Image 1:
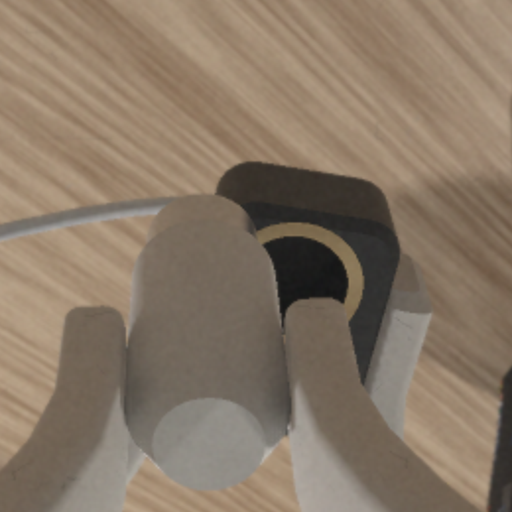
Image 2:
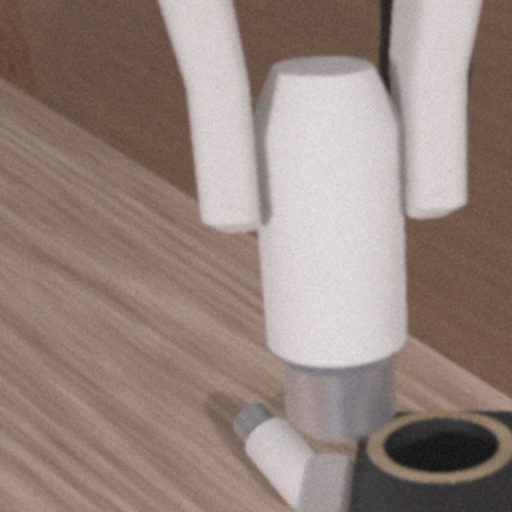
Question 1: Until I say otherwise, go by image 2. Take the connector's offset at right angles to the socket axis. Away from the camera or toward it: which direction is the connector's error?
Away from the camera.

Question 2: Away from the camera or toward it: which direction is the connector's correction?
Toward the camera.

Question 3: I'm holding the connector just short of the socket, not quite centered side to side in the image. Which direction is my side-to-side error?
Leftward.
